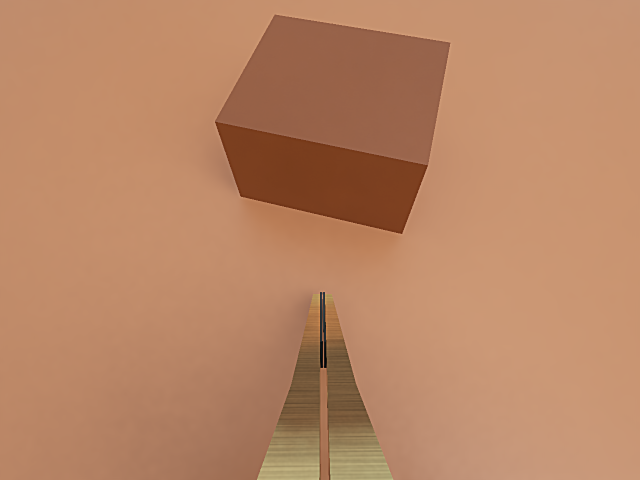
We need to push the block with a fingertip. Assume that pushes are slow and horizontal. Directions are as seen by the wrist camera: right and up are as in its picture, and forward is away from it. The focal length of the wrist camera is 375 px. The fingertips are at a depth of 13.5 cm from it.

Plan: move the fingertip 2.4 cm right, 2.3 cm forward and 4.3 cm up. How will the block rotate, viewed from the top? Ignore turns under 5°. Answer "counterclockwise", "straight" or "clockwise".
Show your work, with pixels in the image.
The push goes from (322, 303) to (378, 191).
In the image, it goes mostly up.
The center of mass is at (338, 124). Projected to the push's height, it's at (337, 153).
The push's line passes right of the center of mass.
Pushing up, right of the center of mass, turns it counterclockwise.
Answer: counterclockwise

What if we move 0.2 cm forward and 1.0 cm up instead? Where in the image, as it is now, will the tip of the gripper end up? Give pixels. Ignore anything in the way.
(322, 275)

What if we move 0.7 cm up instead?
(322, 284)
